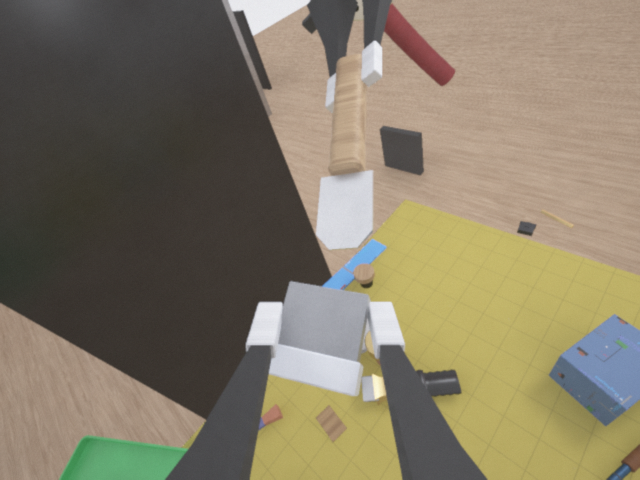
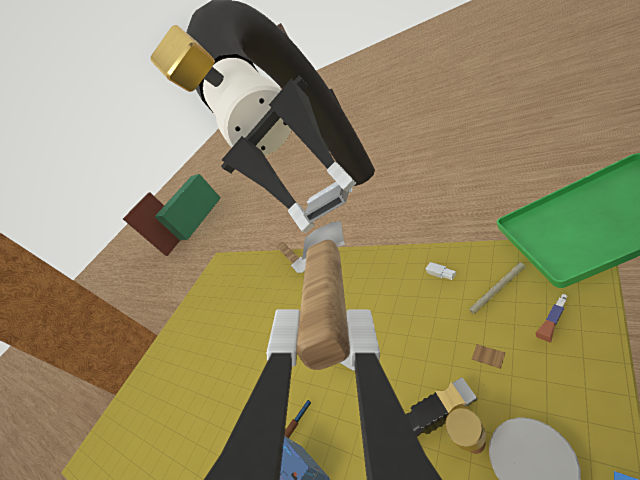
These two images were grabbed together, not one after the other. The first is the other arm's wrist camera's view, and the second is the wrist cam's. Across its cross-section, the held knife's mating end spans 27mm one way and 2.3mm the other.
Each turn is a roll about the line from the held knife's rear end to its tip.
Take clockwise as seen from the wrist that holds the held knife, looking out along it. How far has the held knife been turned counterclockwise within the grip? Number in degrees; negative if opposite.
27.2
